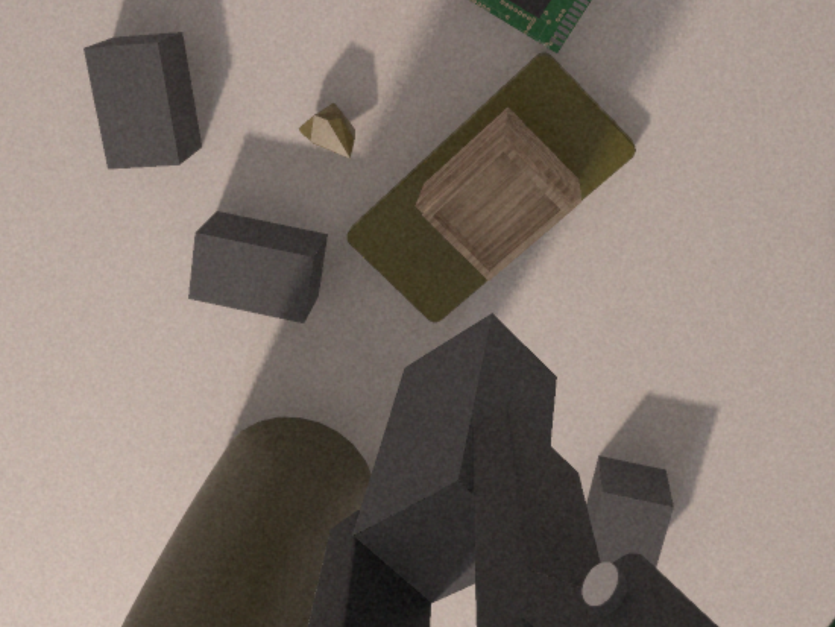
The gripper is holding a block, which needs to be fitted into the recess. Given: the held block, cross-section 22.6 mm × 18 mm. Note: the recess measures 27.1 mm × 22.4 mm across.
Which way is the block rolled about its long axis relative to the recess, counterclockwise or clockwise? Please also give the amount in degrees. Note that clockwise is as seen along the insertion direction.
Clockwise, 3°
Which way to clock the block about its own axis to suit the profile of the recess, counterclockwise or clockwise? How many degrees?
Counterclockwise, 3°
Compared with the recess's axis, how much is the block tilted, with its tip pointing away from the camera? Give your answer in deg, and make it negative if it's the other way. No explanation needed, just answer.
-12
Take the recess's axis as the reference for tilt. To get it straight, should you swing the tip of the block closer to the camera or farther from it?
farther
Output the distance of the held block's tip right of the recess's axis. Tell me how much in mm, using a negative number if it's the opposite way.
1.0
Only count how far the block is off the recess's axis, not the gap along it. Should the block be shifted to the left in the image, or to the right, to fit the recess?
It should be shifted to the left.
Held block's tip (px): (479, 371)
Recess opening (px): (496, 212)
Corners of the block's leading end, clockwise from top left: (404, 367), (492, 312), (557, 376), (467, 426)
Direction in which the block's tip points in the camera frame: [0.17, -0.45, 0.88]
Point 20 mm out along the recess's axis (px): (492, 242)
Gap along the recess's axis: 78.0 mm
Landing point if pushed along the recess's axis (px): (499, 216)
